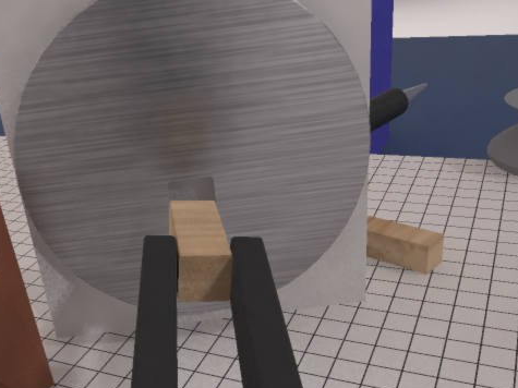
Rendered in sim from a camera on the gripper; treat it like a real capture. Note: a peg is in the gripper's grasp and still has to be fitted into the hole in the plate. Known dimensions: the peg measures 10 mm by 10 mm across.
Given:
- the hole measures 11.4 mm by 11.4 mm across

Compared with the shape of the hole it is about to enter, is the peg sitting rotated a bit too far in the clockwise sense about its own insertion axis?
Yes
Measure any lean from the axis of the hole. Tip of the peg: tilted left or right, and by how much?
Left by 2°
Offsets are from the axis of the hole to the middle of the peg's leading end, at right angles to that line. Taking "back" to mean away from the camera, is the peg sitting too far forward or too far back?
too far forward
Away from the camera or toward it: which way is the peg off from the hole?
toward
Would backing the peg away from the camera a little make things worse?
No
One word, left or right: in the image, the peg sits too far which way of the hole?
left
